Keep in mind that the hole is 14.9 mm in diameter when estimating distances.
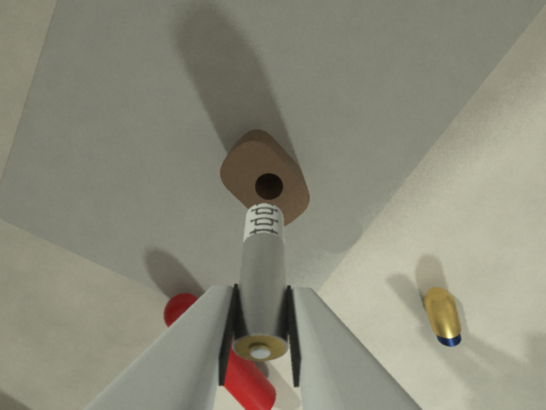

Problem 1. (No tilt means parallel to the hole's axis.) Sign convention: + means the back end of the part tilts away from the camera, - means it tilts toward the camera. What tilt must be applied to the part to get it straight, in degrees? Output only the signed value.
-17
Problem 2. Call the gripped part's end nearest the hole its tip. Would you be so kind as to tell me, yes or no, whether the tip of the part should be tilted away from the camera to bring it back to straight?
Yes
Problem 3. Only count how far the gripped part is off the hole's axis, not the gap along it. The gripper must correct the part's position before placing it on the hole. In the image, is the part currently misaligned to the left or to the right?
To the left
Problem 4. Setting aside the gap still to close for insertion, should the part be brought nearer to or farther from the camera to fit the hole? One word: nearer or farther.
farther
